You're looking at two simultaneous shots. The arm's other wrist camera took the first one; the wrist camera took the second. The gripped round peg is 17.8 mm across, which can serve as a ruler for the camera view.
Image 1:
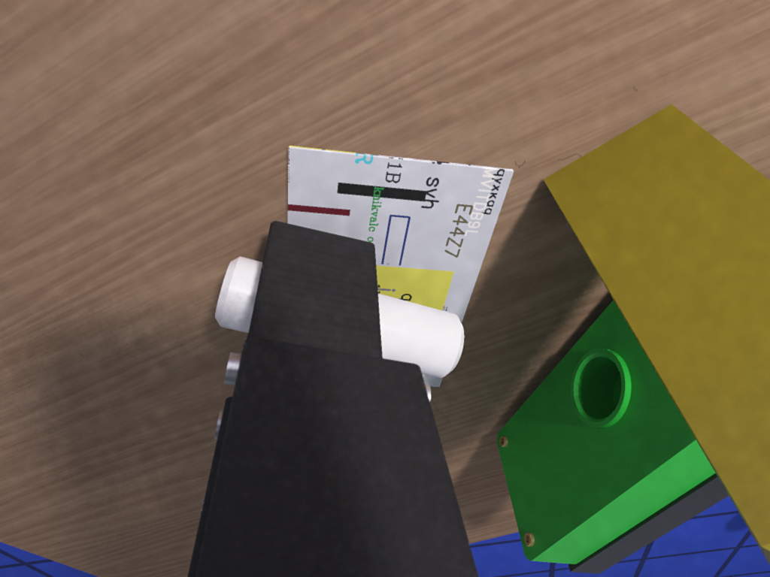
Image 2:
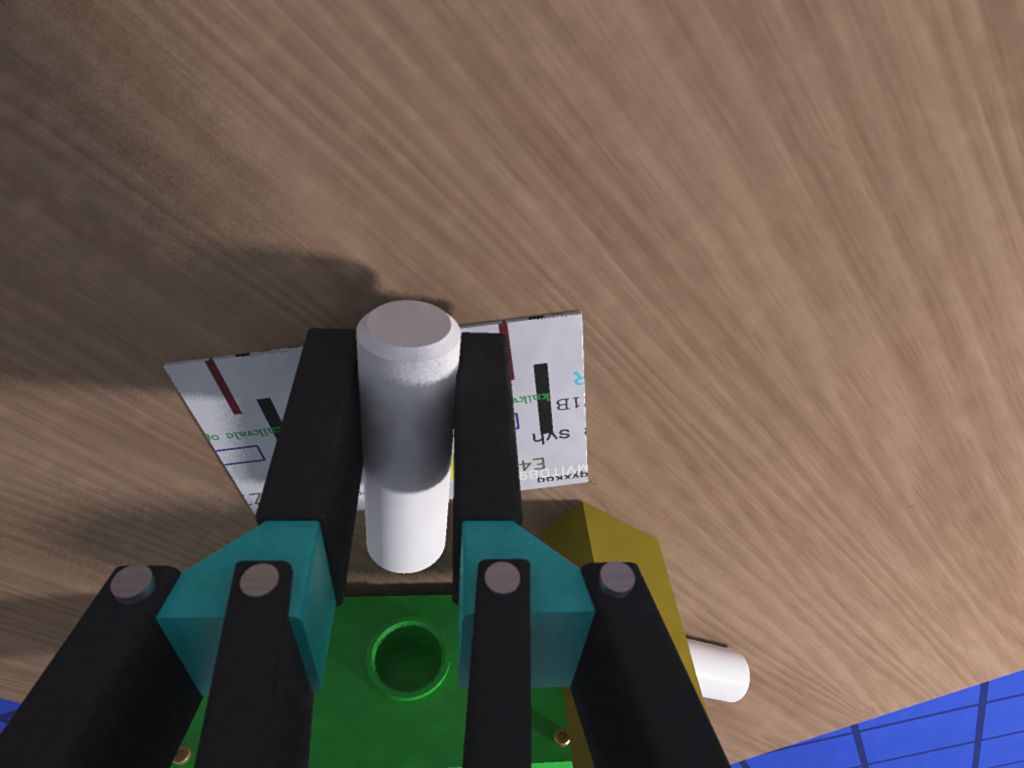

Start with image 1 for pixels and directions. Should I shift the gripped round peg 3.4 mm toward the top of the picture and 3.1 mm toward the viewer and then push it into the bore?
No. That move goes the wrong way. Swing the gripped round peg's back end 2.9° toward the bottom of the picture, pivoting on its tip. Shift the gripped round peg 3.4 mm toward the bottom of the picture and 3.1 mm toward the viewer. Then slide it straight in.
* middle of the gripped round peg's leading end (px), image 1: (452, 347)
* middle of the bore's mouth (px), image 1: (595, 386)
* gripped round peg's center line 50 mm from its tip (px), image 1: (270, 301)
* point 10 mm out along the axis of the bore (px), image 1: (566, 381)
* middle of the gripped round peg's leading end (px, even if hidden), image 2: (406, 544)
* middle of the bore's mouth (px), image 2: (408, 655)
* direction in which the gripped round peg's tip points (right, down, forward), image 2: [-0.11, 0.77, 0.63]
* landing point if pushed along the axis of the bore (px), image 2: (409, 638)
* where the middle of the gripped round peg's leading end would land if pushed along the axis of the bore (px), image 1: (590, 373)
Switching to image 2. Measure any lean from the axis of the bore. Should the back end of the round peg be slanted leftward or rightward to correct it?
It should be slanted leftward.
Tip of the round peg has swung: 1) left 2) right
1
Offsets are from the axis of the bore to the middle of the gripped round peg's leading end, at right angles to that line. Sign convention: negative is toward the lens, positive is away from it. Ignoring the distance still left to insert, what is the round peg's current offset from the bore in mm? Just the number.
4.6
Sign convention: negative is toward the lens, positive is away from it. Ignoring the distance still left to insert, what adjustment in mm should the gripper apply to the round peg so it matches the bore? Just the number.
-4.6
